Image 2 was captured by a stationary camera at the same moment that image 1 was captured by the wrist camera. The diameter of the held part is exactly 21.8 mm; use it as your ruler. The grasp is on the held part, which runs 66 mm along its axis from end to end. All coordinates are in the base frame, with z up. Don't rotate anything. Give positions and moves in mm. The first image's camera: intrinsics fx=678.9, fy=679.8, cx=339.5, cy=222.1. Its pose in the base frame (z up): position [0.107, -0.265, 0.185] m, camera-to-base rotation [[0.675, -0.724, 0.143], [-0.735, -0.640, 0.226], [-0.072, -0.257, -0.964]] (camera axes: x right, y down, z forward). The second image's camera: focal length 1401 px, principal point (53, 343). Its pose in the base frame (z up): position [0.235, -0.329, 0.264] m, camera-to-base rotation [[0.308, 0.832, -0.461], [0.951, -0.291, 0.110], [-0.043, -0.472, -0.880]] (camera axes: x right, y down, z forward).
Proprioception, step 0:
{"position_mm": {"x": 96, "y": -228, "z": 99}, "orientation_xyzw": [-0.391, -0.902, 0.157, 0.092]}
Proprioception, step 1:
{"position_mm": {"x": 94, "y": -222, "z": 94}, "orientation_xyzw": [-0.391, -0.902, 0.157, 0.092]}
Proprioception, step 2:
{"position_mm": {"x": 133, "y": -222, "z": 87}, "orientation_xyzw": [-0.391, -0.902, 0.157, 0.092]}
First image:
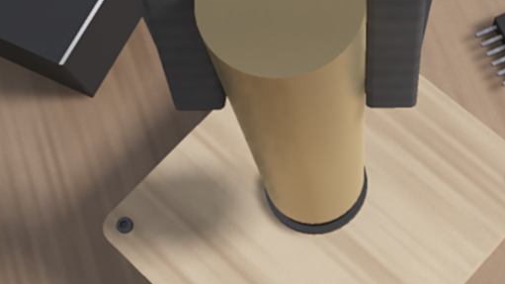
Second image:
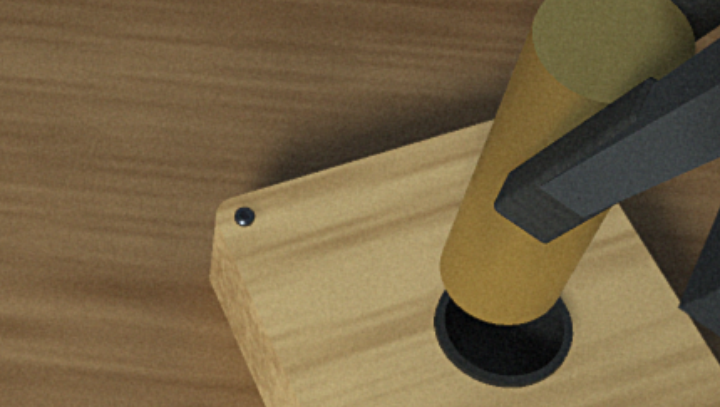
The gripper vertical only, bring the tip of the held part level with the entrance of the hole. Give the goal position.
{"x": 133, "y": -222, "z": 68}
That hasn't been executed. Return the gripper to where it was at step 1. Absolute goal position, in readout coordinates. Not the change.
{"x": 94, "y": -222, "z": 94}
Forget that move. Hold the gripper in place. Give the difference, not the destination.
{"x": 0, "y": 0, "z": 0}
